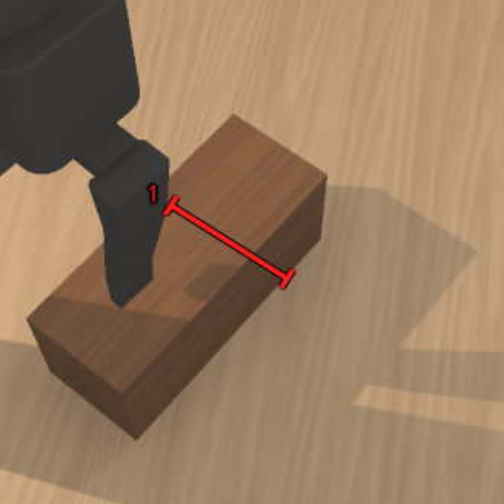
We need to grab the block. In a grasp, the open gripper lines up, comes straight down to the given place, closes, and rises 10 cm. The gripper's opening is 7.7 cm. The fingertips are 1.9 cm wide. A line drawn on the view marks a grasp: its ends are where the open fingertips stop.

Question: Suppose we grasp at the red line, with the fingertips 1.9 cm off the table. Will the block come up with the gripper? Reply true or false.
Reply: true
